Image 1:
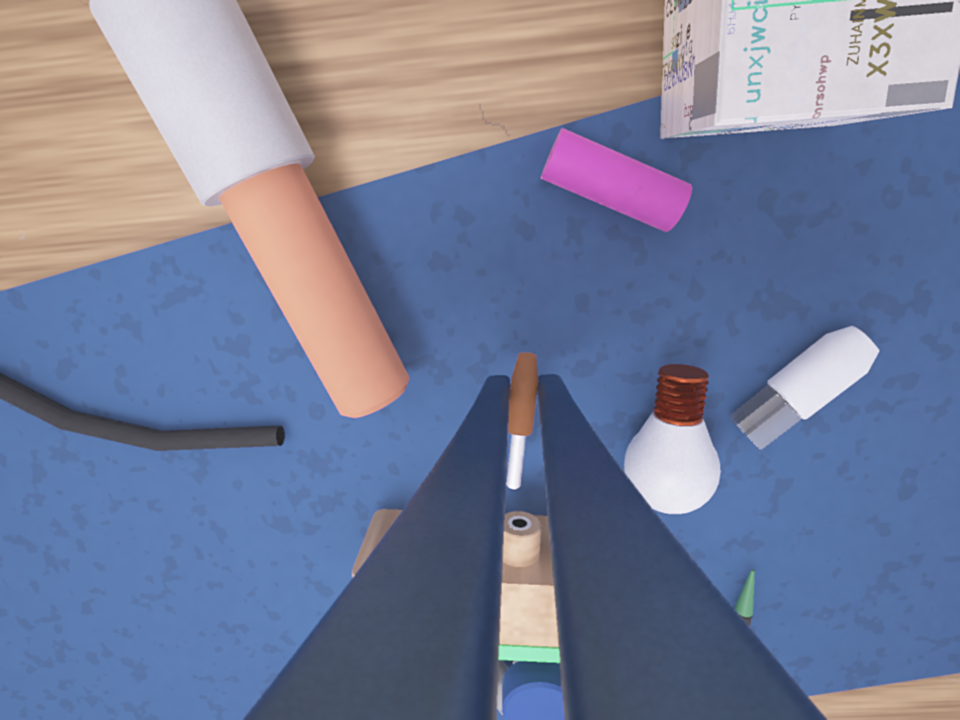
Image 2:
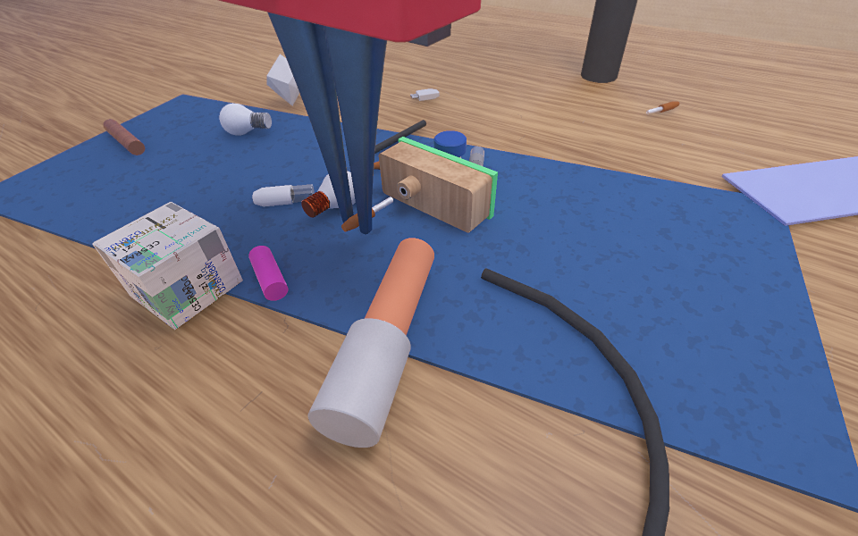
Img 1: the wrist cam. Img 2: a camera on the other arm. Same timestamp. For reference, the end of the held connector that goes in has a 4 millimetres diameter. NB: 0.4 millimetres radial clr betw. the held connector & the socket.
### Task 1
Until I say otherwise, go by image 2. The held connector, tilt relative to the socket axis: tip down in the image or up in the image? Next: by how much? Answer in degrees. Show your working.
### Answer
Tip at (391, 199)
30 mm back along its center line: (356, 220)
If it were straight, that would be at (358, 221)
The difference has a component of 2.0 px up in the image
At about 1.66 px/mm, that's 2.0 / 1.66 = 1.2 mm
Its rear end leans asin(1.2 / 30) = 2° that way, so its tip points down in the image
=> down, 2 degrees
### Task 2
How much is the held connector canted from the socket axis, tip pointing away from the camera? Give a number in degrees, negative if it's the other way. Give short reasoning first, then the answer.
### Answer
If it were straight, the held connector would be seen about 55° from end-on
It's seen about 57° from end-on
Its rear end leans 57 - 55 = 2° away from the camera, so its tip points towards the camera
=> -2
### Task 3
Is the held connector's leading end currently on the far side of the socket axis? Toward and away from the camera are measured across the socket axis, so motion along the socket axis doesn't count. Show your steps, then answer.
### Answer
Image 2: tip at (391, 199), socket at (403, 191)
Image 1: tip at (513, 486), socket at (519, 523)
Let g be the gap along the axis, d the offset away from image 2's camera, and s the offset downward in image 2
s ≈ 0.3 mm
In image 2 it looks 9.1 mm out along the axis: 0.8 g + 0.6 d = 9.1
In image 1 it looks -2.4 mm across the axis (right is positive): 0.69 d - 0.72 s = -2.4
Solving: g = 13.7 mm, d = -3.2 mm
=> no
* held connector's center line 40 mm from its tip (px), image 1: (527, 355)
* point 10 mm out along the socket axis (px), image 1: (521, 494)
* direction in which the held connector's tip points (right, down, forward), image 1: [-0.07, 0.94, 0.32]
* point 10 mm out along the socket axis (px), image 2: (393, 197)
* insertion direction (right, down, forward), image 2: [0.63, -0.54, 0.56]
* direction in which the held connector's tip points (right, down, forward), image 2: [0.68, -0.51, 0.53]
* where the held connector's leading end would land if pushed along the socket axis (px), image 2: (405, 190)
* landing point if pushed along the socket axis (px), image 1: (511, 526)
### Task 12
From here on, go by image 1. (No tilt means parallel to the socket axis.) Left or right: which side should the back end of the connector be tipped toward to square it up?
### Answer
Left
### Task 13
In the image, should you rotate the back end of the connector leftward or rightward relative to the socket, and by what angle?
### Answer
Leftward, 3°
